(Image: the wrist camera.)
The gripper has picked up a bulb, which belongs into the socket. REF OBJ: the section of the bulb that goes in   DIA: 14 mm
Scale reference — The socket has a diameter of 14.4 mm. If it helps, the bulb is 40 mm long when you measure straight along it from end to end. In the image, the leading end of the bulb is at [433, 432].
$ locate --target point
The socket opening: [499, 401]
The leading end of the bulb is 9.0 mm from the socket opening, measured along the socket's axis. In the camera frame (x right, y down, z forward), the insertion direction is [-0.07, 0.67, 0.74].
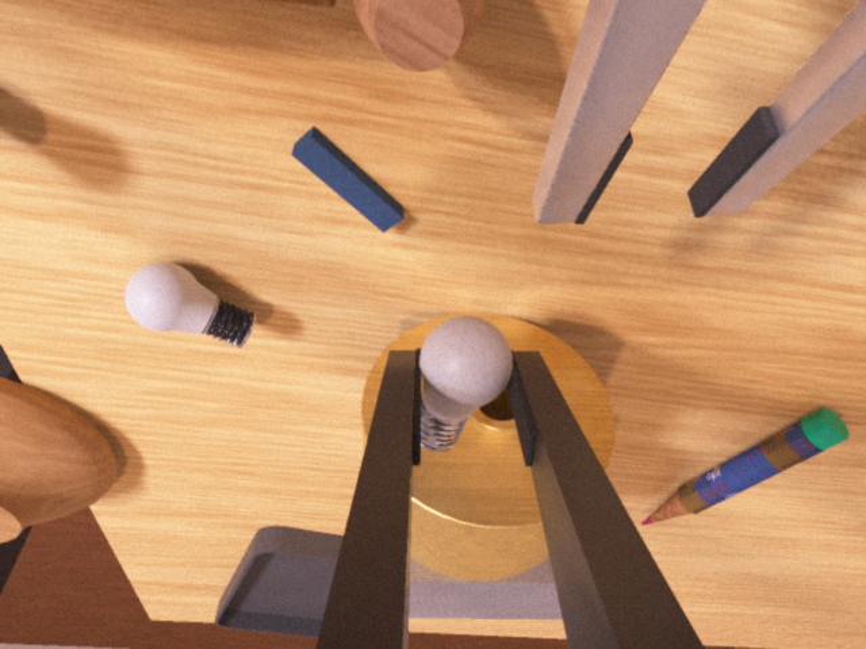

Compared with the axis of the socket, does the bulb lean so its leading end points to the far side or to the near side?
Near side
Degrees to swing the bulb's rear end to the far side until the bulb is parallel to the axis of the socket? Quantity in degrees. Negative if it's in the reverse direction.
-8
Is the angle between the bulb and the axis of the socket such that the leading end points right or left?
Left
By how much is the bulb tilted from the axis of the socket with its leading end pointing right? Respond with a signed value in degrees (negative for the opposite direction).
-11
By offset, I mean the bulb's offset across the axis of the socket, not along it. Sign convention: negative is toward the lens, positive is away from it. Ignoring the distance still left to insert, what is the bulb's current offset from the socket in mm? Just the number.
-21
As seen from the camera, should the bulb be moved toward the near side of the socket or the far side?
far
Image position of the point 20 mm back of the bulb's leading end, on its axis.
[455, 384]
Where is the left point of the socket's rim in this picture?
[476, 396]
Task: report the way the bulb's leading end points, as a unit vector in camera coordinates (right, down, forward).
[-0.28, 0.72, 0.64]
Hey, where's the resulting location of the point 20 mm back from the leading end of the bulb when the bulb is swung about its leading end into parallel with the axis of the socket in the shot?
[438, 389]
